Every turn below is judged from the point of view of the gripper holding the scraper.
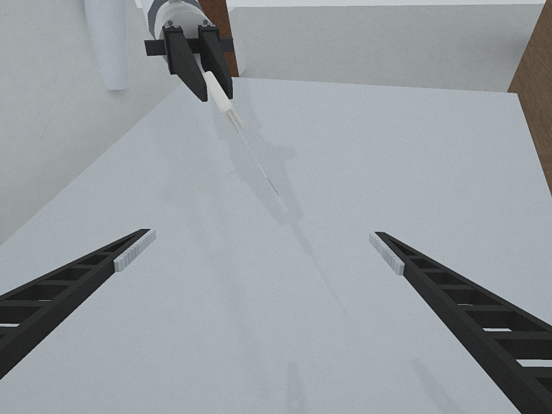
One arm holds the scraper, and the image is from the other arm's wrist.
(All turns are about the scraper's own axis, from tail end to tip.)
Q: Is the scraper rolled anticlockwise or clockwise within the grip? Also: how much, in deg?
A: 29 degrees clockwise
